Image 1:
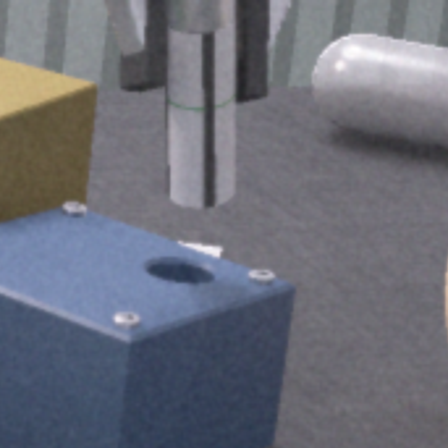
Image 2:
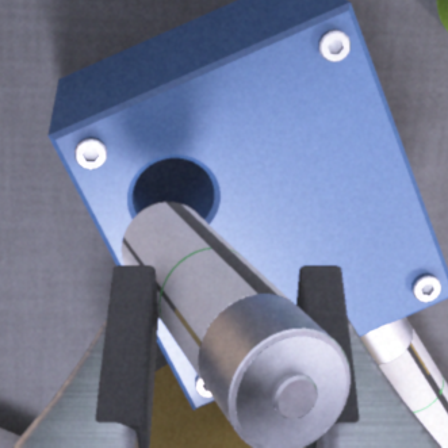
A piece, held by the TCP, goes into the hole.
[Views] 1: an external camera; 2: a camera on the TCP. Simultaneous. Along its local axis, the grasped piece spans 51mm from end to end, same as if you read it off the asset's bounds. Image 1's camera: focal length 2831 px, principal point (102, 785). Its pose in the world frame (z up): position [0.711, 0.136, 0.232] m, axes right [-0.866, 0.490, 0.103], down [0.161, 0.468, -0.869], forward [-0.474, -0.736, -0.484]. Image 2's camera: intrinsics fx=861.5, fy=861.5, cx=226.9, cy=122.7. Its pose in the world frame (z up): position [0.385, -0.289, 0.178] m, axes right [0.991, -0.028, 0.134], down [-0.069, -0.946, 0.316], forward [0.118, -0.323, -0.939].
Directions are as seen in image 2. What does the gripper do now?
Swing the piece's rear end 13° left and 5° farther from the camera, pivoting on its tip. Shift the piece 3 mm right. Then push it straight in.
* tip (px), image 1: (200, 192)
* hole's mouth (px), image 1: (181, 270)
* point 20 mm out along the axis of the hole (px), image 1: (192, 178)
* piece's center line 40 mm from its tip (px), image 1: (198, 15)
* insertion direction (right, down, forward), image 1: [-0.10, 0.87, 0.48]
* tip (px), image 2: (164, 244)
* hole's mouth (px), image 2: (174, 198)
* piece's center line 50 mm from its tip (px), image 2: (292, 393)
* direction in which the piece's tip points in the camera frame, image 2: [-0.34, -0.19, 0.92]
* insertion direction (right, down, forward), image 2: [-0.13, -0.32, 0.94]
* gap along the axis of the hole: 17 mm
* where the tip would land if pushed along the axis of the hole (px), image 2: (158, 202)
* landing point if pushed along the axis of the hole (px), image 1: (191, 268)

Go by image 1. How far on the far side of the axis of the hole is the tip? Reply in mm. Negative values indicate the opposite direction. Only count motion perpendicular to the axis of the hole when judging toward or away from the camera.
2

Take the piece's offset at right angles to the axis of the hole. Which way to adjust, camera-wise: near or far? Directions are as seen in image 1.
Near.

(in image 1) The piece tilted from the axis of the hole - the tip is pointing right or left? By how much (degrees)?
right, 7°

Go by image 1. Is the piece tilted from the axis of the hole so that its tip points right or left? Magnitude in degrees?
right, 7°
